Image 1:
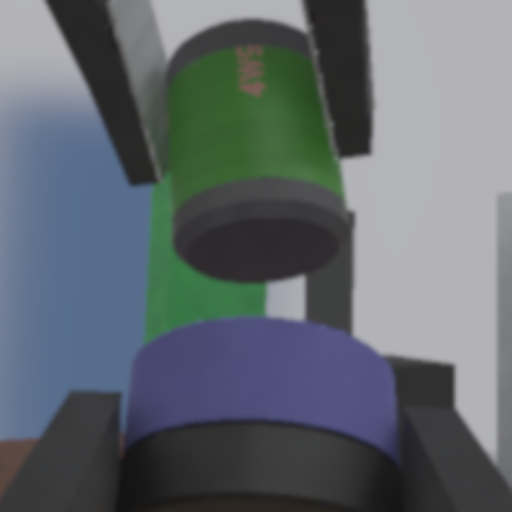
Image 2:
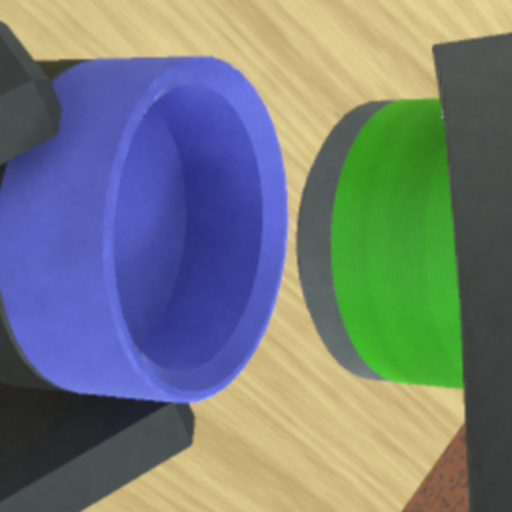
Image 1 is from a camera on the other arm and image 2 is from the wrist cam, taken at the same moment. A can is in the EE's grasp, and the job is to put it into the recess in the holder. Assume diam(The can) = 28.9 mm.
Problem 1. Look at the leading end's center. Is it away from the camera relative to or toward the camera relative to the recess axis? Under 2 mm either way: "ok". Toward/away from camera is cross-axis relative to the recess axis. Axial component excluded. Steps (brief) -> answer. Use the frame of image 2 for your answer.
Image 2: leading end at (367, 237), recess at (207, 225)
Image 1: leading end at (262, 252), recess at (261, 377)
Let g be the gap along the axis, d the offset away from image 2's camera, and s the offset downward in image 2
s ≈ 0.6 mm
In image 2 it looks 17.0 mm out along the axis: 0.85 g + 0.53 d = 17.0
In image 1 it looks 19.4 mm out along the axis: 0.91 g - 0.32 d + 0.27 s = 19.4
Solving: g = 20.7 mm, d = -1.2 mm
Final answer: ok

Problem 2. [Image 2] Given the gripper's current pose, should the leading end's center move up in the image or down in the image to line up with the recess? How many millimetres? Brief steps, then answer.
Leading end at (367, 237), recess at (207, 225)
Gap along the axis ≈ 20.8 mm
Pushed straight in, it lands at (201, 230)
Its miss has a component of 5.4 px down in the image
Scale that way ≈ 9.01 px/mm
Offset = 5.4 / 9.01 = 0.6 mm
Final answer: up, 0.6 mm

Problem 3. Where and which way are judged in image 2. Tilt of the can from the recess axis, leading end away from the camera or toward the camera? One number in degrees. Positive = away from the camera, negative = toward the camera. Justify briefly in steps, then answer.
If it were straight, the can would be seen about 64° from end-on
It's seen about 55° from end-on
Its tail end leans 64 - 55 = 9° toward the camera, so its leading end points away from the camera
Final answer: +9

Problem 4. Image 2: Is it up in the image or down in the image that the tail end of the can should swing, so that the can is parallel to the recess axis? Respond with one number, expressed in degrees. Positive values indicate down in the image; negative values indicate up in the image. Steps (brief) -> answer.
Leading end at (367, 237)
10 mm back along its center line: (447, 239)
If it were straight, that would be at (454, 240)
The difference has a component of 0.4 px up in the image
At about 9.91 px/mm, that's 0.4 / 9.91 = 0.0 mm
Its tail end leans asin(0.0 / 10) = 0° that way
Final answer: 0

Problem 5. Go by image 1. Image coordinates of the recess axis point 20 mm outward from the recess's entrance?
(263, 261)

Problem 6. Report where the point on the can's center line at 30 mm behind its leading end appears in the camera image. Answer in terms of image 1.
(248, 99)

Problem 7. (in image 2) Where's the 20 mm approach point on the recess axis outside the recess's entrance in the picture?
(365, 231)

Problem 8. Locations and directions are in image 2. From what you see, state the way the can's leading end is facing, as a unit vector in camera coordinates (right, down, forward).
[-0.82, 0.09, 0.57]

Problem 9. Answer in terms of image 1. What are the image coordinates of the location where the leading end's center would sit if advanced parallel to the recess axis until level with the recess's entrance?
(259, 373)
